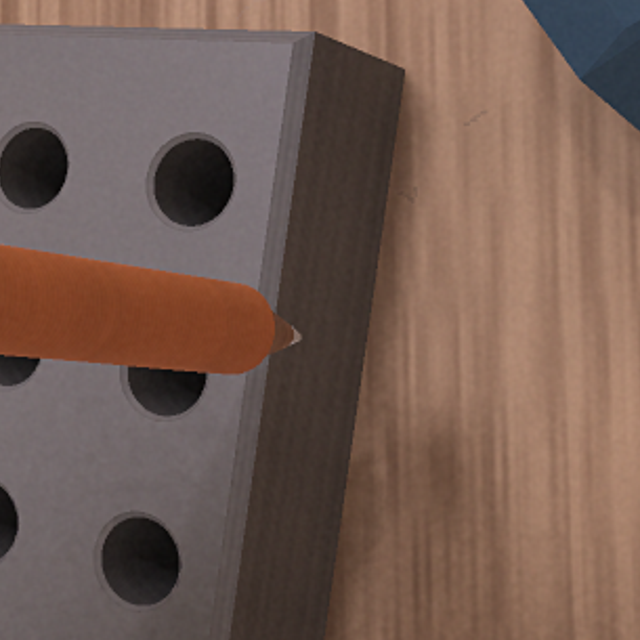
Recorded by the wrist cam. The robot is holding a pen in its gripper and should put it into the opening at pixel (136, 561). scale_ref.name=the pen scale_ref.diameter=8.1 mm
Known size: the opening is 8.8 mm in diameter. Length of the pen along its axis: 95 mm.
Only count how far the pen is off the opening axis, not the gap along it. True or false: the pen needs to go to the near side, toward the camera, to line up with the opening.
False
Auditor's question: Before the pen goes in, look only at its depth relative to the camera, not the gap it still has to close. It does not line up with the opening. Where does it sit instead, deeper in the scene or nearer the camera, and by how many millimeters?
Nearer the camera, 18.6 mm
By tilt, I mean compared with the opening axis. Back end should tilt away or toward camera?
toward
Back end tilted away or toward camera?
away
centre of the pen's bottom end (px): x=297, y=336
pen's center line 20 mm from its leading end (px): x=185, y=323
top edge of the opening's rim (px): x=135, y=517
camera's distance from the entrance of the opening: 18.1 cm
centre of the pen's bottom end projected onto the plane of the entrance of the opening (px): x=307, y=338
